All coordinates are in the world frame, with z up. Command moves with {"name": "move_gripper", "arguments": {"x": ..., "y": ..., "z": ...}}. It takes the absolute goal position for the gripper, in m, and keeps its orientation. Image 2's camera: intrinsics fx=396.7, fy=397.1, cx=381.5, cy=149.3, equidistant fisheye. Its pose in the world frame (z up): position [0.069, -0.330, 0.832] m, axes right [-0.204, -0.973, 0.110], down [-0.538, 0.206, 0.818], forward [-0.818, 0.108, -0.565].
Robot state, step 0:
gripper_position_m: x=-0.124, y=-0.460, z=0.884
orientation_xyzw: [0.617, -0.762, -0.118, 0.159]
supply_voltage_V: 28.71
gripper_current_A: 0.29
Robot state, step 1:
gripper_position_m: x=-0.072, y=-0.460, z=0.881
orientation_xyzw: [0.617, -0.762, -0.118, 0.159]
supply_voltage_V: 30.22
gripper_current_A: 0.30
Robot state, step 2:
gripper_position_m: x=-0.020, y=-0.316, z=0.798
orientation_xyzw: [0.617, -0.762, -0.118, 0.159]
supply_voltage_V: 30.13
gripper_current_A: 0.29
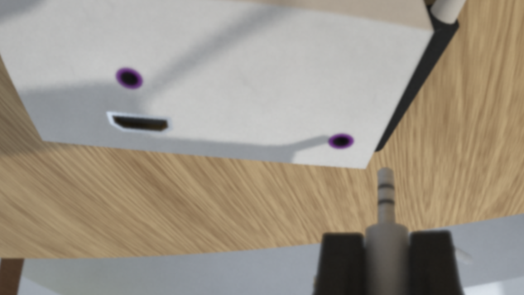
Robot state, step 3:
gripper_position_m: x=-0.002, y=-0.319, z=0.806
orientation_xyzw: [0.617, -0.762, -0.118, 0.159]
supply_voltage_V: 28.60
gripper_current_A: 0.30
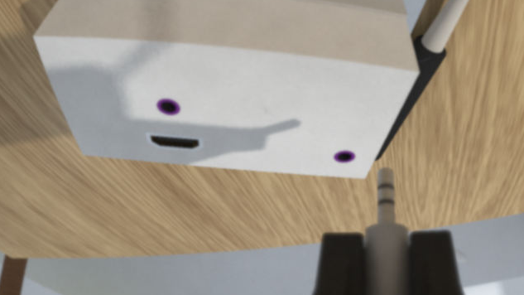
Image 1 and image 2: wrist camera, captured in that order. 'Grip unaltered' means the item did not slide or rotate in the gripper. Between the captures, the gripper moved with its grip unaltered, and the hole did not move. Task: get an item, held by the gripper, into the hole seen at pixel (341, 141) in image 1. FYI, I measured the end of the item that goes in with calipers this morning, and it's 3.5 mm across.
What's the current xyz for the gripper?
x=-0.002, y=-0.319, z=0.806

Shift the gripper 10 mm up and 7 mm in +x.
{"name": "move_gripper", "arguments": {"x": 0.005, "y": -0.319, "z": 0.816}}
